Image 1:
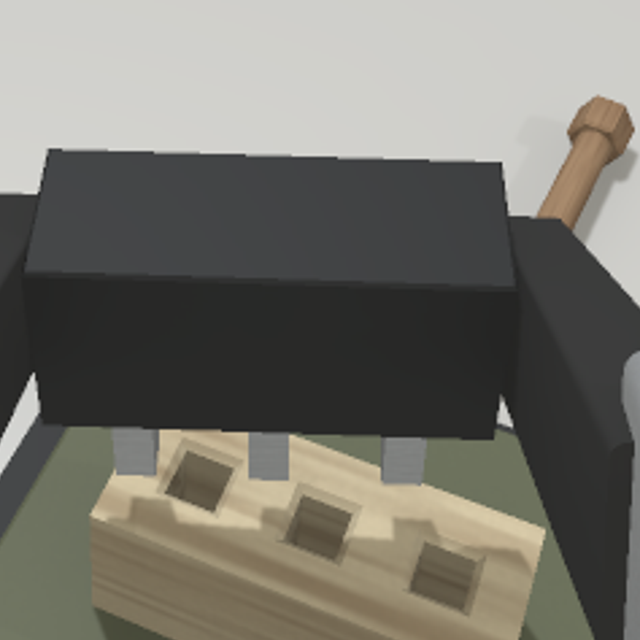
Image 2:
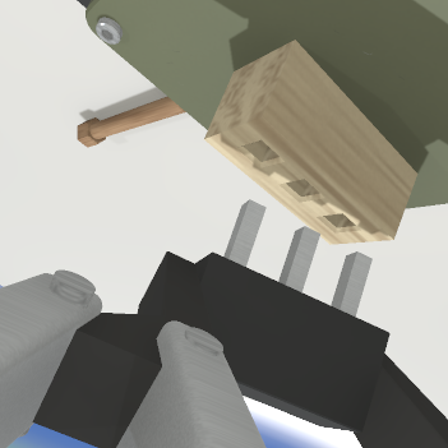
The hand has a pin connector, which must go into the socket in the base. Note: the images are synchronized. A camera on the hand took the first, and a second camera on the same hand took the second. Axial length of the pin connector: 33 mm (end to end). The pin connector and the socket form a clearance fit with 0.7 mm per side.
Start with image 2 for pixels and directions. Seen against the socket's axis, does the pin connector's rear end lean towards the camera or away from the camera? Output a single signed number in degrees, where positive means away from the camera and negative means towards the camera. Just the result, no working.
-1
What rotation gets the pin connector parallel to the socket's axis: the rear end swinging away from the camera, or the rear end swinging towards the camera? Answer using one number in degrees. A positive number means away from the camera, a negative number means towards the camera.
1
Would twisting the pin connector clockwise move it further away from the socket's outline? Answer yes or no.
No
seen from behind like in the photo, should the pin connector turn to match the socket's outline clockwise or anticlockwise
clockwise
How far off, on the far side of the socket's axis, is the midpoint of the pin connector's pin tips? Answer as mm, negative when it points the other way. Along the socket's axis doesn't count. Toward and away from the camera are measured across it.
3.7
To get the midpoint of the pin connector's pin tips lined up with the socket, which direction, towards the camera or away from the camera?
Towards
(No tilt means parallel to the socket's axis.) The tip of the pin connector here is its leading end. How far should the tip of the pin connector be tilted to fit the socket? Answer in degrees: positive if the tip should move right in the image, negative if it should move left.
+3°
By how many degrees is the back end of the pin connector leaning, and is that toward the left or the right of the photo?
3°, toward the right.
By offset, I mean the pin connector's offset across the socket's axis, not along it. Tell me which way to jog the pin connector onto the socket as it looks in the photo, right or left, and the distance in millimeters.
Left, 3.9 millimeters
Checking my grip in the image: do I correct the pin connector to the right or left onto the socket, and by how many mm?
Left, 3.9 mm
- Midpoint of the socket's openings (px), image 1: x=319, y=522
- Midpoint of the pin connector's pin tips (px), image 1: x=269, y=462
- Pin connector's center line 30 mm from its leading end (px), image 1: x=271, y=243
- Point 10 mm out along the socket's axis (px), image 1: x=327, y=457
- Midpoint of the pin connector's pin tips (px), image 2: x=307, y=232
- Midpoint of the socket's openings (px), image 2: x=301, y=191
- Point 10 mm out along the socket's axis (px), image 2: x=283, y=237
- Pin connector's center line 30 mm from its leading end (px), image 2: x=260, y=377
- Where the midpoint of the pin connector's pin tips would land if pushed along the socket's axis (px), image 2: x=317, y=206
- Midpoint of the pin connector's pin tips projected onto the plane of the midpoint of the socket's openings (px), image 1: x=266, y=499
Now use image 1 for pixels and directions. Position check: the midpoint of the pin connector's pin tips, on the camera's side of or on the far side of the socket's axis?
Far side
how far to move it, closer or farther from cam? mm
closer, 1.6 mm
